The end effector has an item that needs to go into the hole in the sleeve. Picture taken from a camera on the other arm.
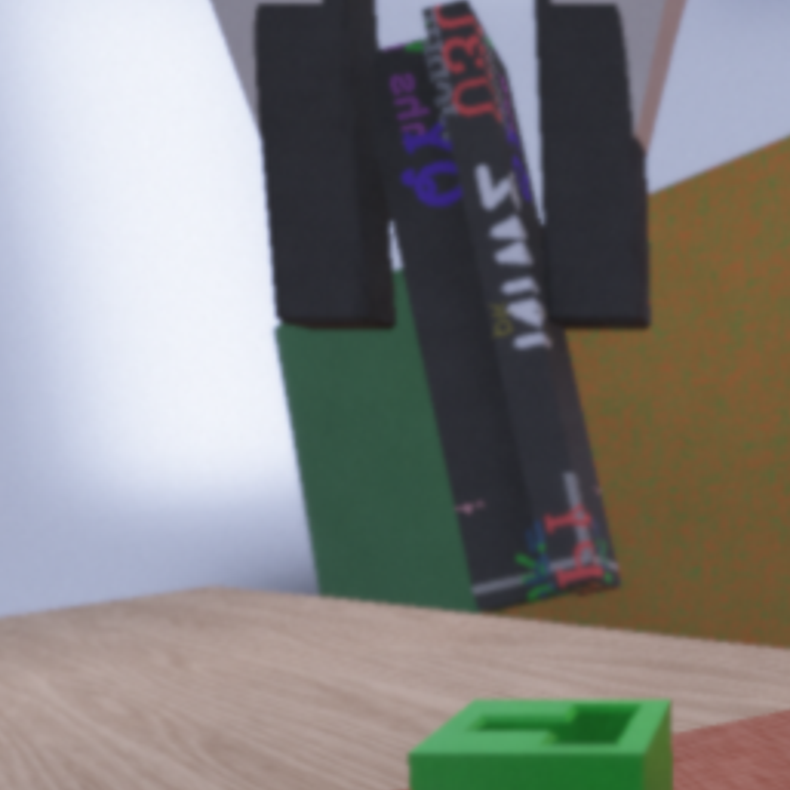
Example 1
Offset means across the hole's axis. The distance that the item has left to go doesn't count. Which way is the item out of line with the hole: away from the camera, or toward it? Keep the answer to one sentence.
It is out of line away from the camera.
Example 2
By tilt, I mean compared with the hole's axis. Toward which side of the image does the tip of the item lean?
Right
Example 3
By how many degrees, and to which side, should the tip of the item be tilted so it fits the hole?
10° to the left
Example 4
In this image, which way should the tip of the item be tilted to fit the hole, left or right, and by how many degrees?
Left, 10 degrees
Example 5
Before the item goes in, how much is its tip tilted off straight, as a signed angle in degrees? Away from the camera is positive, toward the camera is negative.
-13°
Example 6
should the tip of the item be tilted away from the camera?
yes
